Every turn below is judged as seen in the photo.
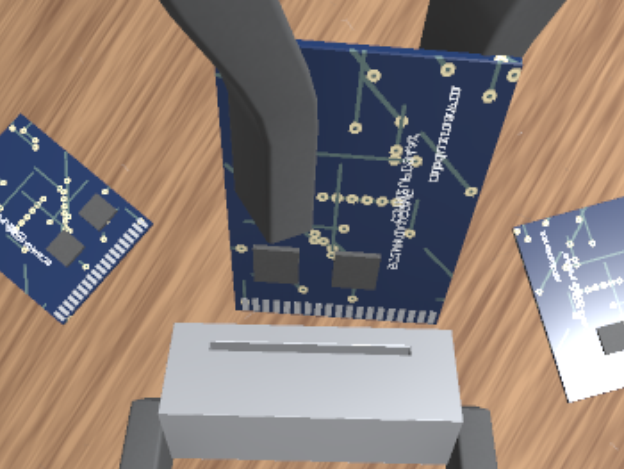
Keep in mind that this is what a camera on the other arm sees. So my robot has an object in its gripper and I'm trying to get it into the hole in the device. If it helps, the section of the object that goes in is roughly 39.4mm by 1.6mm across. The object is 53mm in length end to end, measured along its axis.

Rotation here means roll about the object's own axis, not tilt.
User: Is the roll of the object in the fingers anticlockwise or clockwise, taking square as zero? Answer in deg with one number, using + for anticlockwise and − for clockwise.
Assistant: -30
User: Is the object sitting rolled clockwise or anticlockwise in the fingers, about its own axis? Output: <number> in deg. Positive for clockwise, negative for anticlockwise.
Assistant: +30
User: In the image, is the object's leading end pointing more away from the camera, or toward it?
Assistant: away
